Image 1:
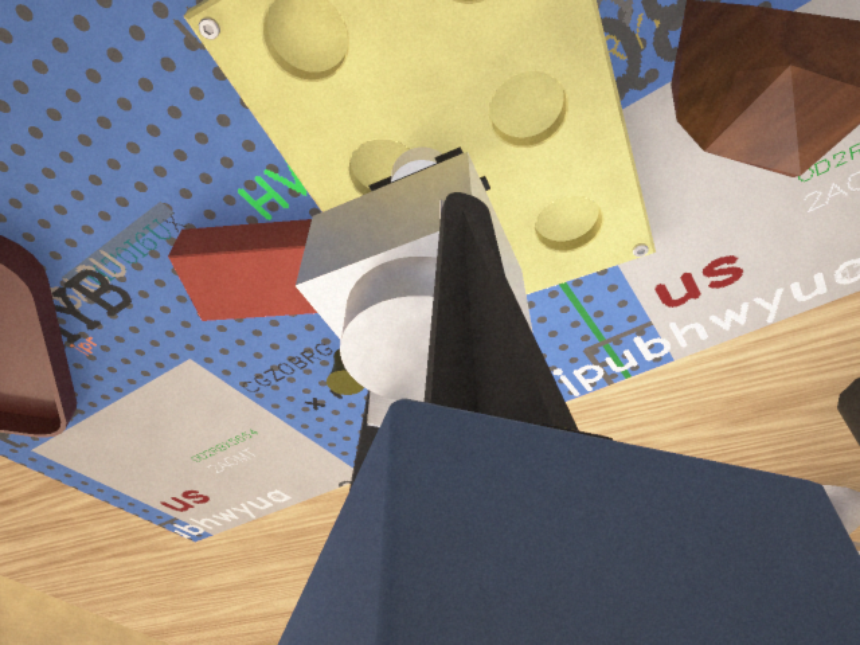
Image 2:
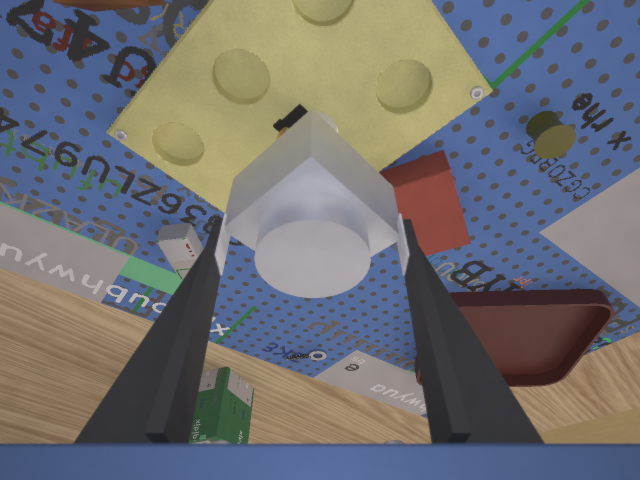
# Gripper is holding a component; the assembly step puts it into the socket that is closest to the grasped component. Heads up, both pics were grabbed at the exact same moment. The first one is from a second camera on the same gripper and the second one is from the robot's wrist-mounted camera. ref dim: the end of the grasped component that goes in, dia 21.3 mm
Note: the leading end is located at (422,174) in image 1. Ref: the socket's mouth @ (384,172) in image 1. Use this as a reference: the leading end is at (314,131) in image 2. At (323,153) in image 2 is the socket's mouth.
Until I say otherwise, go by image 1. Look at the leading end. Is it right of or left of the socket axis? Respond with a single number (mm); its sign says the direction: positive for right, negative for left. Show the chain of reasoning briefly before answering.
Leading end at (422,174), socket at (384,172)
Gap along the axis ≈ 0.7 mm
Pushed straight in, it lands at (422,173)
Its miss has a component of 38.5 px right
Scale that way ≈ 2.92 px/mm
Offset = 38.5 / 2.92 = 13.2 mm
Answer: 13.2

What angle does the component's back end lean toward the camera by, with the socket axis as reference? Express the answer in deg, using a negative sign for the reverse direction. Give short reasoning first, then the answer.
If it were straight, the component would be seen about 31° from end-on
It's seen about 31° from end-on
Its back end leans 31 - 31 = 0°
Answer: 0
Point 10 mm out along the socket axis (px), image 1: (382,188)
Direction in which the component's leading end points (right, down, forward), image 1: [0.00, -0.71, 0.71]
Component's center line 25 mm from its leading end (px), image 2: (314,161)
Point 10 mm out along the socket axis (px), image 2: (323,165)
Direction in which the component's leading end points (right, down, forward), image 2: [0.00, -0.71, 0.71]
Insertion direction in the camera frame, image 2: [0.00, -0.71, 0.71]
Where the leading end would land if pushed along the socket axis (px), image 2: (314,130)
